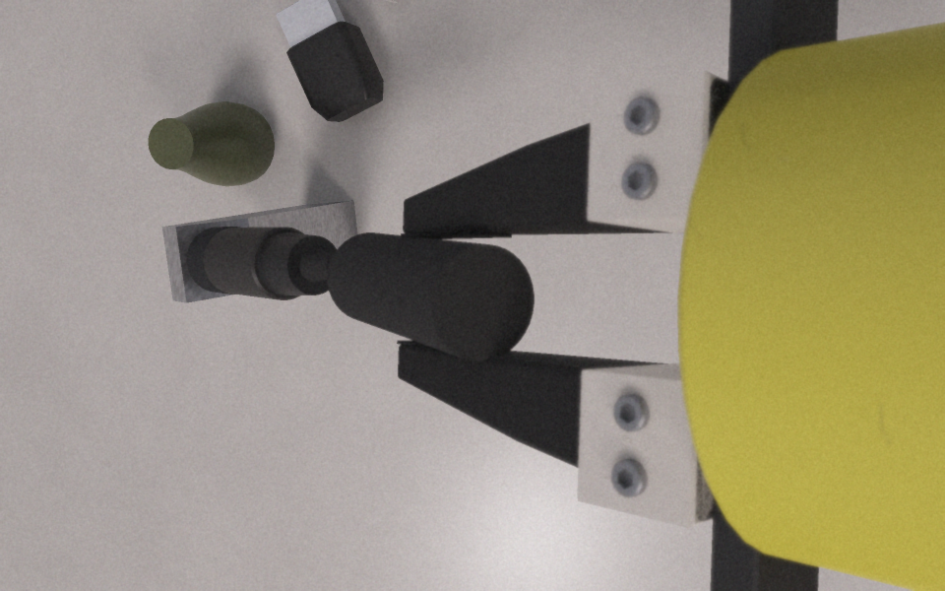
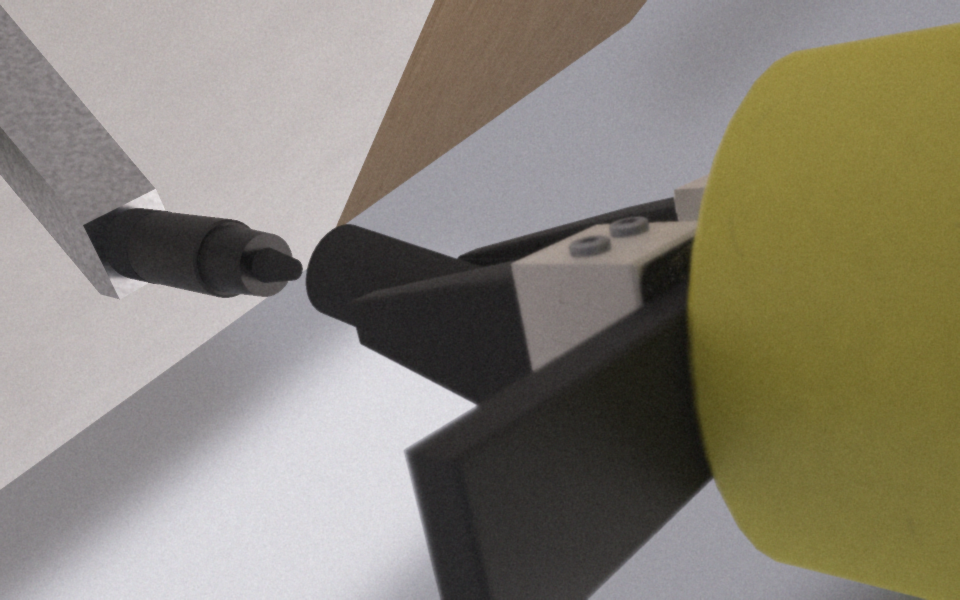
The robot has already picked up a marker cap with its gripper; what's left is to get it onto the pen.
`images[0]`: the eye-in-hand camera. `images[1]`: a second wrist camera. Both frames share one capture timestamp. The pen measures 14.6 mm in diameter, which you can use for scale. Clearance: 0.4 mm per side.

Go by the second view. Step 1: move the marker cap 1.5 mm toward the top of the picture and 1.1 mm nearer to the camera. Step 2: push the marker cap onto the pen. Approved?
No. That move goes the wrong way. Swing the marker cap's rear end 9 degrees toward the top of the picture and 7 degrees nearer to the camera, pivoting on its leading end. Shift the marker cap 1.5 mm toward the bottom of the picture and 1.1 mm nearer to the camera. Then guide it straight on.
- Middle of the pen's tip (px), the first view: (335, 266)
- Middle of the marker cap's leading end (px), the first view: (369, 277)
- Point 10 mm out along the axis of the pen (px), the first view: (360, 268)
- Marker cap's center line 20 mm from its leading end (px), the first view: (410, 286)
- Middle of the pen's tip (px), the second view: (293, 269)
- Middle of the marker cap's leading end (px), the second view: (339, 269)
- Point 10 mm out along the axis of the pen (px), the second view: (326, 275)
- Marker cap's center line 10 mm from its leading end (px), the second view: (378, 283)
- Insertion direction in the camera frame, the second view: [-0.76, -0.12, 0.64]
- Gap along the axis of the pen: 12.2 mm
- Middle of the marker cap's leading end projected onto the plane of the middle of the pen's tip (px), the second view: (299, 263)
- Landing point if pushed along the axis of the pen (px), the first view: (338, 274)
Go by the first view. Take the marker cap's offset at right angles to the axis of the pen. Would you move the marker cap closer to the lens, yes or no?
Yes
